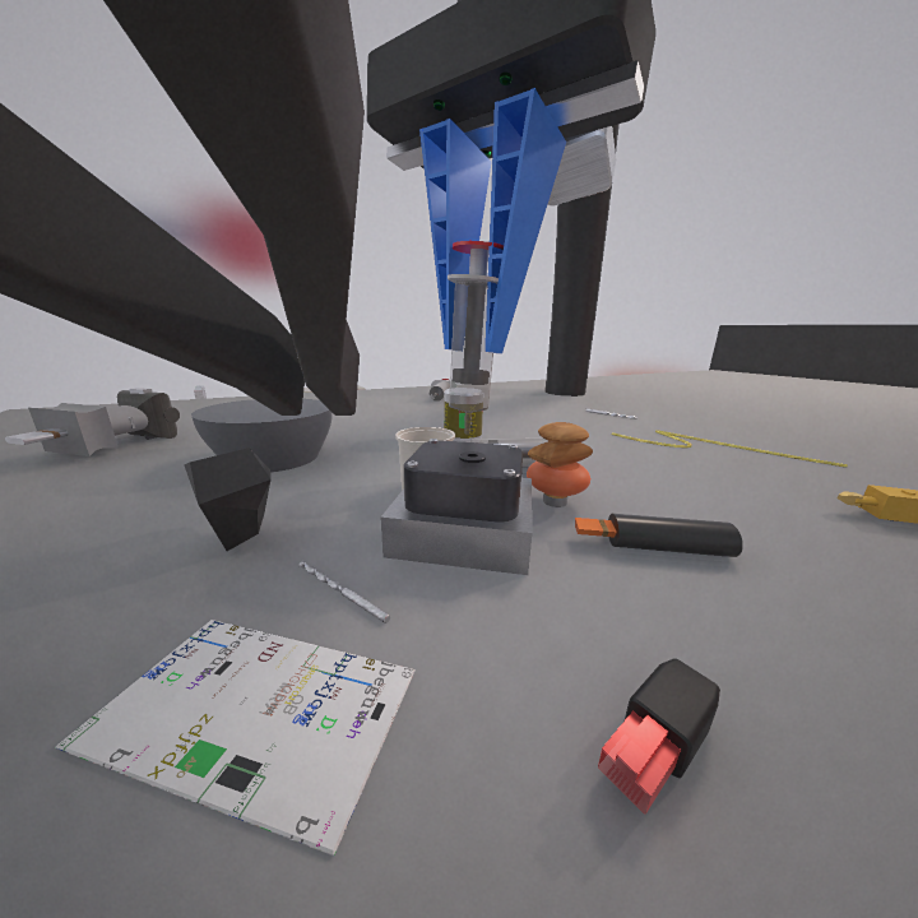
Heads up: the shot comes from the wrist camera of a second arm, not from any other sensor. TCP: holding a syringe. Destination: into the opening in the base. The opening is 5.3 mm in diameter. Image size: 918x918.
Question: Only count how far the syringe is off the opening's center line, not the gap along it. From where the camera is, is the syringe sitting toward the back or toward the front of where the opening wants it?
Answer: back
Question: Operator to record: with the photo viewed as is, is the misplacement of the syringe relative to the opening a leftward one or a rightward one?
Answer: Leftward
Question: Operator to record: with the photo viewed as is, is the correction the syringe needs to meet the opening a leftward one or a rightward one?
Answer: Rightward
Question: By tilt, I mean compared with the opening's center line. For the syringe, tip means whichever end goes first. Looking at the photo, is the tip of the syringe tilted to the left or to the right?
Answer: To the left.
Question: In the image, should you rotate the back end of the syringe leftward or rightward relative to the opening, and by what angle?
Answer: Leftward, 2°
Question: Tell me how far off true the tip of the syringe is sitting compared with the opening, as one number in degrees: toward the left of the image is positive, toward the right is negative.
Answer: 2°
